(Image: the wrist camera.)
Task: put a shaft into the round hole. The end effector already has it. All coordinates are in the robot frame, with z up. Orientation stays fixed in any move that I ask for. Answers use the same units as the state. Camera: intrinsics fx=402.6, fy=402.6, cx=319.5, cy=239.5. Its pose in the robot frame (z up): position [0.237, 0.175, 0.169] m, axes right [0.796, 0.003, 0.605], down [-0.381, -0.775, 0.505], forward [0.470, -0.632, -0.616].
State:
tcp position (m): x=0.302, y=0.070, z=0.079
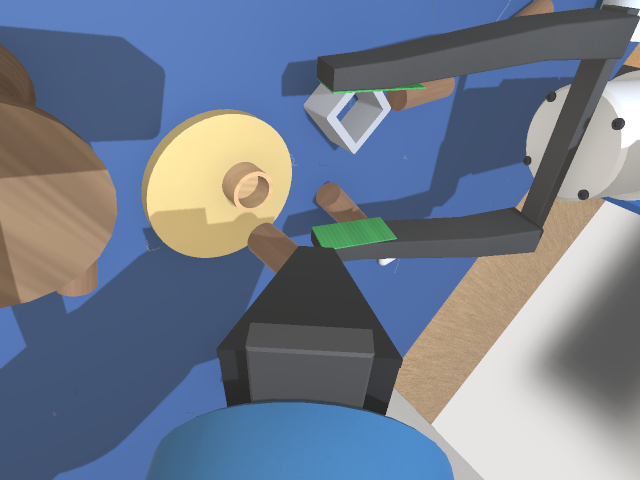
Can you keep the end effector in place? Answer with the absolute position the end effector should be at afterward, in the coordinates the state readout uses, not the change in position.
x=0.302, y=0.070, z=0.079

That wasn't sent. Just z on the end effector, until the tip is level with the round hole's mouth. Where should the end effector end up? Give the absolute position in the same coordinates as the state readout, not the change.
x=0.302, y=0.070, z=0.068
